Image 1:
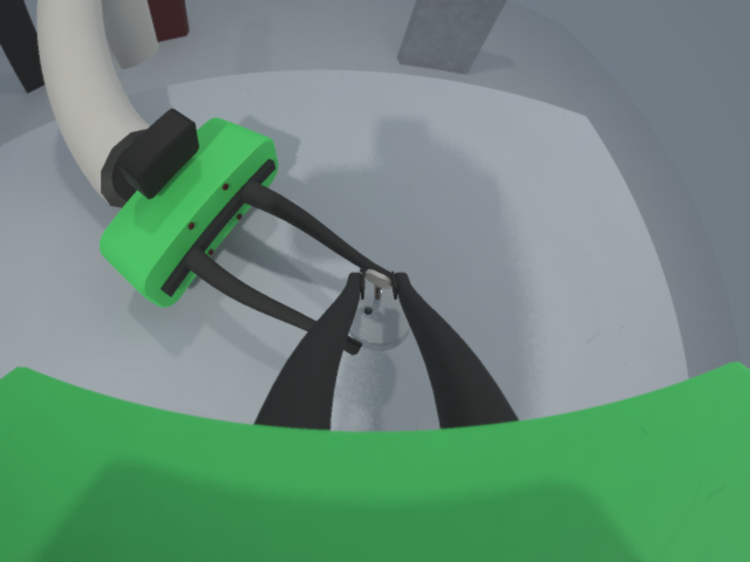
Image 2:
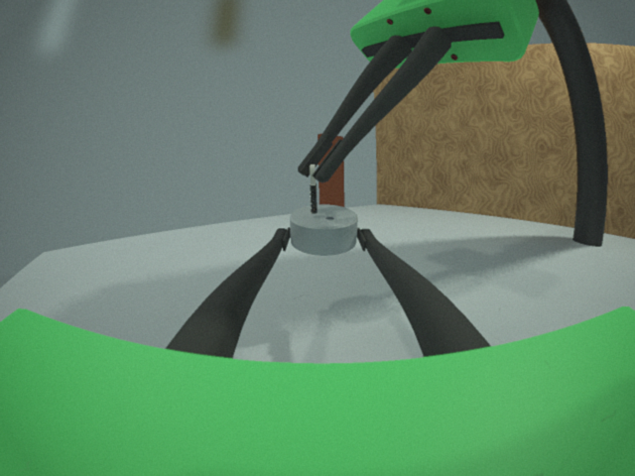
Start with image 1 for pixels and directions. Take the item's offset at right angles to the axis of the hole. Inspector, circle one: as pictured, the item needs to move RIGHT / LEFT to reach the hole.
Left

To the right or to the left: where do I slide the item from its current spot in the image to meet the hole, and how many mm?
To the left, 5.3 mm

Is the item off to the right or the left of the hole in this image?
The right

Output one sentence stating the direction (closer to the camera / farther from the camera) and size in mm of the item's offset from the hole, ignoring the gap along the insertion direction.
The item is 7.1 mm farther from the camera.

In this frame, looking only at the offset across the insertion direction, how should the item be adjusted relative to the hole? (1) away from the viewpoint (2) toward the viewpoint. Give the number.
2

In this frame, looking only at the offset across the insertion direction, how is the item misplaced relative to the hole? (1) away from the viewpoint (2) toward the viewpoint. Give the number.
1
